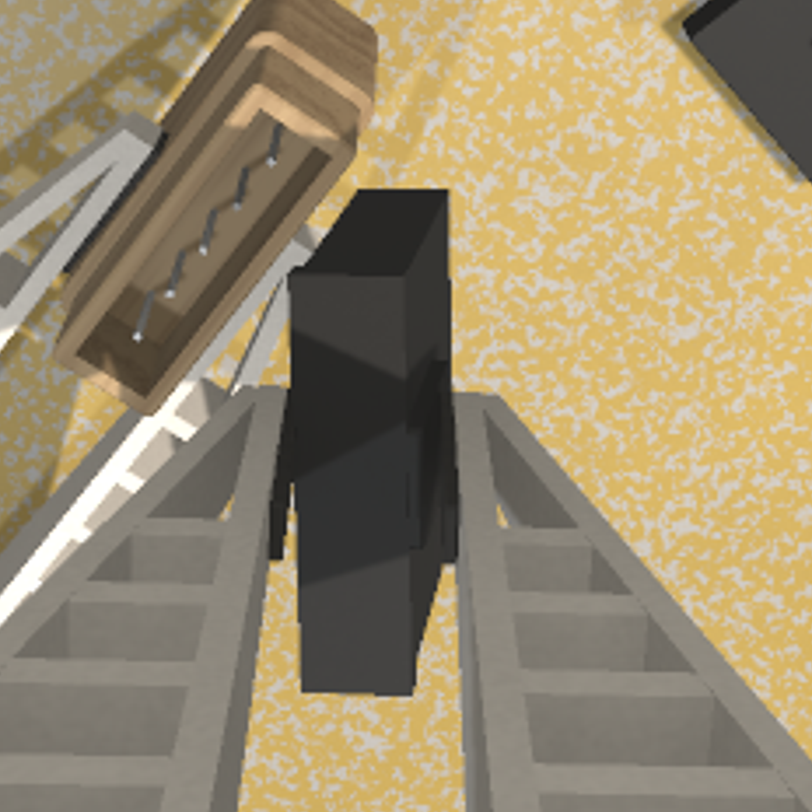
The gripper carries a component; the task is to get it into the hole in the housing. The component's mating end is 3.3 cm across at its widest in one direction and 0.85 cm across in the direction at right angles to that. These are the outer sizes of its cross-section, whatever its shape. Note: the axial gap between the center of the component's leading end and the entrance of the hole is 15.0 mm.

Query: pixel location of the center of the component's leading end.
(407, 358)

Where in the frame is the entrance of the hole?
(201, 257)

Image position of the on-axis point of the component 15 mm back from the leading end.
(381, 419)

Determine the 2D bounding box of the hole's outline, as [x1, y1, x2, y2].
[74, 108, 332, 398]

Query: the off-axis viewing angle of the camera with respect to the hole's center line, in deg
26

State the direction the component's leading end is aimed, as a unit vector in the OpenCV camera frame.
[0.11, -0.16, 0.98]

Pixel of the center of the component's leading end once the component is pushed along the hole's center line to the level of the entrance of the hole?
(407, 288)

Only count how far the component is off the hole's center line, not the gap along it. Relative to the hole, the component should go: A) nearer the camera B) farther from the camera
A

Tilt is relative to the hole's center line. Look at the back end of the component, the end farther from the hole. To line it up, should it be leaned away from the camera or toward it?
Away

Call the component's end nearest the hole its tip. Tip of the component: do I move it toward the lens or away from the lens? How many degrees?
Toward the lens, 7°

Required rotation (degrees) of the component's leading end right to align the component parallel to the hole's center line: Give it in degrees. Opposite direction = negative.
-10

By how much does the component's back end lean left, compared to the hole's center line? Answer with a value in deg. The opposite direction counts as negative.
10

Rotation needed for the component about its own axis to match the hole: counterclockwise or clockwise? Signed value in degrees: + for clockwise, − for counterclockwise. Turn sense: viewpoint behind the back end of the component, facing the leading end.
38

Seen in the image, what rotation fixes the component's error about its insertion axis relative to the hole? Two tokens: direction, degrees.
clockwise 38

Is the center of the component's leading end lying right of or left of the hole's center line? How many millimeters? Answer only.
21 mm right

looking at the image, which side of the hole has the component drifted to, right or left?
right

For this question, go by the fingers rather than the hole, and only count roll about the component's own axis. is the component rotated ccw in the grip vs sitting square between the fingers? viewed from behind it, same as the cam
yes

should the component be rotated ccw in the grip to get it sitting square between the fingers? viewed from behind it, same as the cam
no
